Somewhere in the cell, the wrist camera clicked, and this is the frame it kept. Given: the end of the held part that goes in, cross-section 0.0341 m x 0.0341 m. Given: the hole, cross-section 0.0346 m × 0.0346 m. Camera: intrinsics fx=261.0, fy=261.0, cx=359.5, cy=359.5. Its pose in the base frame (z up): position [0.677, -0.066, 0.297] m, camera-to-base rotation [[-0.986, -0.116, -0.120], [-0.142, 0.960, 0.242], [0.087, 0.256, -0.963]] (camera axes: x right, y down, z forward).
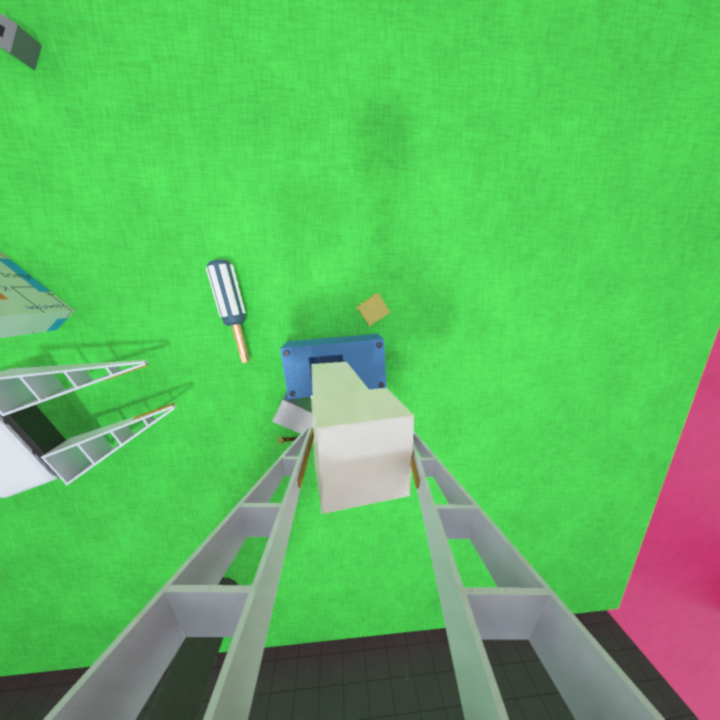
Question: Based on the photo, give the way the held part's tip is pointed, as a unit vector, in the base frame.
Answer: [0.16, 0.03, -0.99]

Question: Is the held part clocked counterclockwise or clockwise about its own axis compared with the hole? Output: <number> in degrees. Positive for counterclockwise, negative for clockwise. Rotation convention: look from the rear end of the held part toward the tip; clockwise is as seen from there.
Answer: -4

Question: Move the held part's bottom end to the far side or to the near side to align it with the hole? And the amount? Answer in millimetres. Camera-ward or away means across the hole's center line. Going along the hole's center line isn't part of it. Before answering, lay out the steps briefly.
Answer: Tip at [329, 379], hole at [327, 372]
Gap along the axis ≈ 15.7 mm
Pushed straight in, it lands at [329, 374]
Its miss has a component of 1.7 px to the far side
Scale that way ≈ 0.92 px/mm
Offset = 1.7 / 0.92 = 1.8 mm
Answer: near side, 1.8 mm

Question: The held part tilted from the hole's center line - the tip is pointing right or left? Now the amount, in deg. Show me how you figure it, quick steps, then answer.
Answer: Tip at [329, 379]
50 mm back along its center line: [338, 398]
If it were straight, that would be at [328, 399]
The difference has a component of 10.2 px right
At about 1.25 px/mm, that's 10.2 / 1.25 = 8.2 mm
Its rear end leans asin(8.2 / 50) = 9° that way, so its tip points left
Answer: left, 9°

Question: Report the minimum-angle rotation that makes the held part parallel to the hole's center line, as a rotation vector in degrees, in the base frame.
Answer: [-2, 9, 0]

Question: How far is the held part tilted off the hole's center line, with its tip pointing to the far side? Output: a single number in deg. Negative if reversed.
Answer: +1

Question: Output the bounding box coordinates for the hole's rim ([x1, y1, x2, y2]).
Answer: [308, 355, 345, 389]

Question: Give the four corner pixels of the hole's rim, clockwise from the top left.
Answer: [308, 358], [342, 355], [345, 386], [312, 389]
